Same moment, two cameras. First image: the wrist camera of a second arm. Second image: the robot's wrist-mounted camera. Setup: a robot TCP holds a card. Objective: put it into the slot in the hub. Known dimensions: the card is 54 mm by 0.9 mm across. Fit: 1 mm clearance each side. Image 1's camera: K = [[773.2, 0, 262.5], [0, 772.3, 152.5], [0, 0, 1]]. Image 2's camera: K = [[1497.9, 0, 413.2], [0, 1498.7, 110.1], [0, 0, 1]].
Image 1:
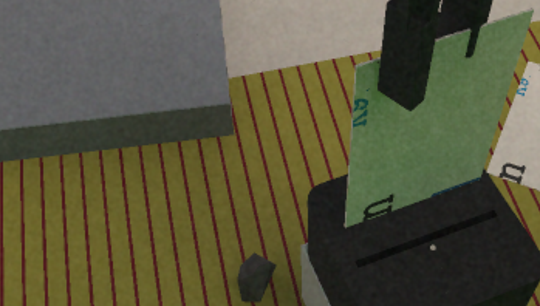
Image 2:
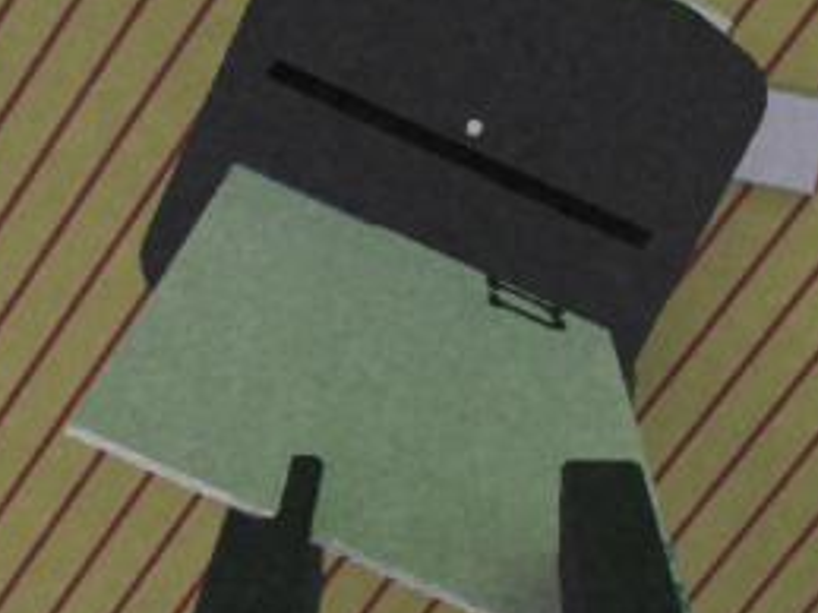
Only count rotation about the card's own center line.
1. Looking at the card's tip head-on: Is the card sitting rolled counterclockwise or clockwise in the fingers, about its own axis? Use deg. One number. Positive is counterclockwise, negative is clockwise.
25
